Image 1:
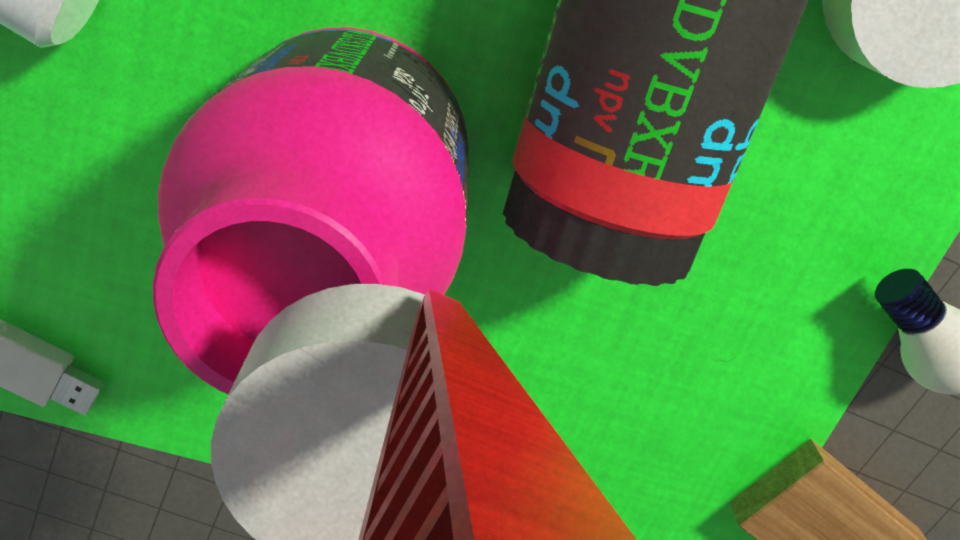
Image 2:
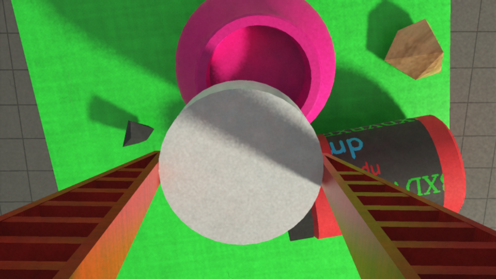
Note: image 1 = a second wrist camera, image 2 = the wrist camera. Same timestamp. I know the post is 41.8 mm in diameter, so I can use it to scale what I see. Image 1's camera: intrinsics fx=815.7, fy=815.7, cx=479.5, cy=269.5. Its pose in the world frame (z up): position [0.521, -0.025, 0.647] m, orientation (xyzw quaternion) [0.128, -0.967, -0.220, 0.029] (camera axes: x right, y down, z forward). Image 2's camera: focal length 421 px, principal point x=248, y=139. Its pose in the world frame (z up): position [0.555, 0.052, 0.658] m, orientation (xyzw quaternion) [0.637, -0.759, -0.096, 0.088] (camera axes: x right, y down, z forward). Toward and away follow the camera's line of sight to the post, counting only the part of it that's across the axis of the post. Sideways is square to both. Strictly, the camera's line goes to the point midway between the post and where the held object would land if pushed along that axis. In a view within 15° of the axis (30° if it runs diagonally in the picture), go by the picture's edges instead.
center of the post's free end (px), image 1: x=271, y=311
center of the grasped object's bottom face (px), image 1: x=374, y=400
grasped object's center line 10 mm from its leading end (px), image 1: x=367, y=435
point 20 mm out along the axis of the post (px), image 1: x=241, y=373
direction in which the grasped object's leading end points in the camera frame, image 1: [0.00, -0.43, 0.90]
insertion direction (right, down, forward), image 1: [0.00, -0.43, 0.90]
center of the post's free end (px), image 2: x=258, y=79
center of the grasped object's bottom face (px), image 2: x=241, y=151
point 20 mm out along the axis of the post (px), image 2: x=261, y=88
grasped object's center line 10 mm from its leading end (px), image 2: x=241, y=161
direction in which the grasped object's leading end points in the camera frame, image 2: [-0.01, -0.26, 0.97]
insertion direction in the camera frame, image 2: [-0.01, -0.26, 0.97]
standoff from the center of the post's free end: 6.0 mm
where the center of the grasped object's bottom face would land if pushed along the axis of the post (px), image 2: x=241, y=146
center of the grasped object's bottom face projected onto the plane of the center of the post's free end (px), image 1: x=378, y=381

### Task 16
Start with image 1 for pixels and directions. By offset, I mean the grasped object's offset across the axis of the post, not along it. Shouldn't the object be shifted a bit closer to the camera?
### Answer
Yes

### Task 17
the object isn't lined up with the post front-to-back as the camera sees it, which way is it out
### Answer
back, away from the camera

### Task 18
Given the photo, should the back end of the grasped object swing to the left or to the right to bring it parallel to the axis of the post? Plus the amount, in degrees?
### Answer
0°

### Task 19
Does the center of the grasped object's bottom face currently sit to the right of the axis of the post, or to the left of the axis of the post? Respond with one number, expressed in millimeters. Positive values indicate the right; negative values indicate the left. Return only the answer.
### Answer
+22.0

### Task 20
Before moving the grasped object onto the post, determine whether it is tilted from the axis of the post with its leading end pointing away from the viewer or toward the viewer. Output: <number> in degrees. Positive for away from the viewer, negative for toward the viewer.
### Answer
0
